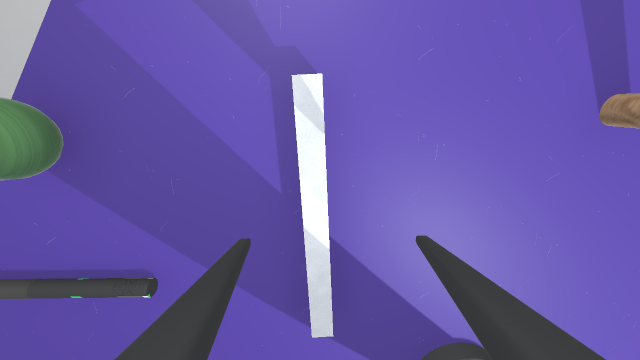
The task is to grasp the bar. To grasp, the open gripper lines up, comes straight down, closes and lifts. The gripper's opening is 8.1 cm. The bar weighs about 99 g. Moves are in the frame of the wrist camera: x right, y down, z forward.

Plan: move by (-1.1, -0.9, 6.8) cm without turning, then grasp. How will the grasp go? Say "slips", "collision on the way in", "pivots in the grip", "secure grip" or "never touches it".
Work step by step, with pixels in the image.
Open fingertips: (260, 207) and (367, 206)
Their height above the table: 2.1 cm
Way in: clear.
The fingers overlap it by 0.5 cm from their tips.
Width at the pads: 1.8 cm
Once gripped, the pads press on it head-on.
Weight: about 99 g
Center of mass: (315, 220), 1.6 cm horizontally from the middle of where it's gripped
The pads can hold that.
Answer: secure grip
